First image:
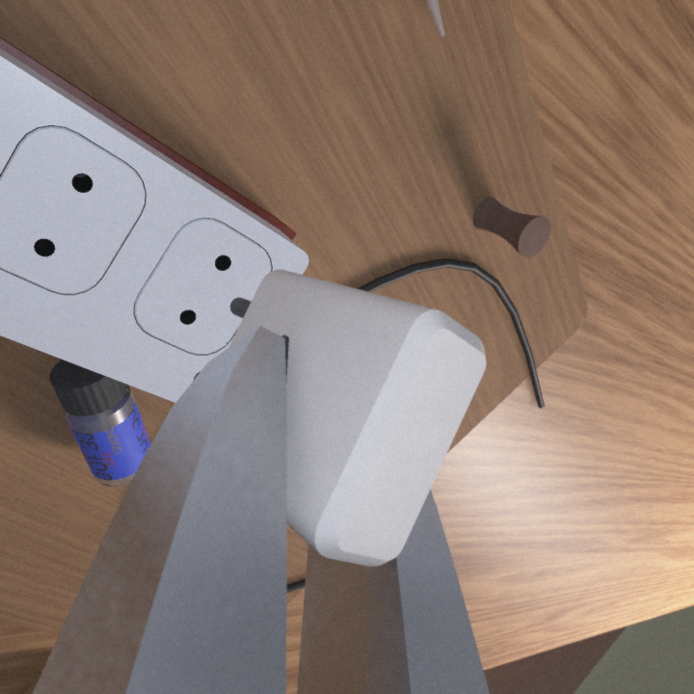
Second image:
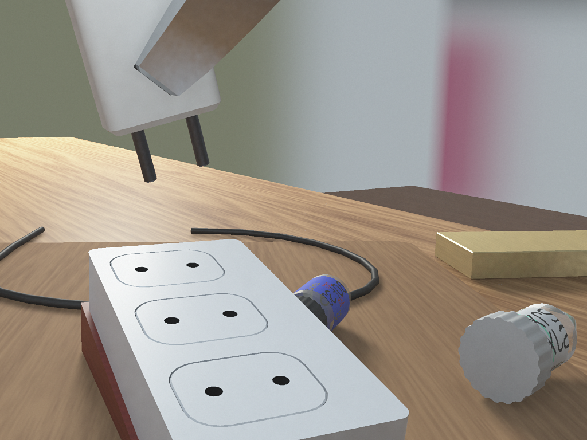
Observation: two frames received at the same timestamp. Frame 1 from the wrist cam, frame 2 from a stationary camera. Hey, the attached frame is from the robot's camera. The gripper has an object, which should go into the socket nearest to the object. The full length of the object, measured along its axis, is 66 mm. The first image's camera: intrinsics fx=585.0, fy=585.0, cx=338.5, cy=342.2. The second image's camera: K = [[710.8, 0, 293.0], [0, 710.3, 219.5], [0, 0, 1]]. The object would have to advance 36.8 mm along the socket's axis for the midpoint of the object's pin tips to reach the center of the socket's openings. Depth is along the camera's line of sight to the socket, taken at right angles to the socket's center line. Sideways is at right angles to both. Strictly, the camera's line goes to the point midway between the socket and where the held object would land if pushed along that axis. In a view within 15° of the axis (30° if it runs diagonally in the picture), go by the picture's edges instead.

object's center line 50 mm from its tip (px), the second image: [138, 25]
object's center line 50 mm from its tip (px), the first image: [348, 411]
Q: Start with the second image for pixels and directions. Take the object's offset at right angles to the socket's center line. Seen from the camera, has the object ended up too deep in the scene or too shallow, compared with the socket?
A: Too shallow
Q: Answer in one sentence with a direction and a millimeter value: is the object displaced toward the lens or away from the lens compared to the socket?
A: It is displaced 4 mm toward the lens.
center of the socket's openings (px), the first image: [205, 290]
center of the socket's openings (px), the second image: [167, 267]
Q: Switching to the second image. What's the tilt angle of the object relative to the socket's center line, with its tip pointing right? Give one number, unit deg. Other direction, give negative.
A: 16.0
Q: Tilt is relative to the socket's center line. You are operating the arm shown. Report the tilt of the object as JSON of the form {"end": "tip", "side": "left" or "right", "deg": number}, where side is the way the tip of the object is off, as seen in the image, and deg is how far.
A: {"end": "tip", "side": "right", "deg": 16.0}
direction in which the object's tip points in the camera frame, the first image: [-0.59, -0.23, 0.77]
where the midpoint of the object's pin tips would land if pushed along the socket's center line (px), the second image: [174, 271]
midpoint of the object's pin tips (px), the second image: [177, 172]
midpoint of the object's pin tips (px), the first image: [219, 342]
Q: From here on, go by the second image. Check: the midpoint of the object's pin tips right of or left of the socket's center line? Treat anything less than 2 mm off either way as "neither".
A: right
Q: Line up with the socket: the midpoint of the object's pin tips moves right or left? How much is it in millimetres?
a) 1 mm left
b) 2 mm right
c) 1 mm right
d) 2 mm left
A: d
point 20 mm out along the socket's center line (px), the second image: [169, 215]
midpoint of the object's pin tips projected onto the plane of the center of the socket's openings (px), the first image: [189, 286]
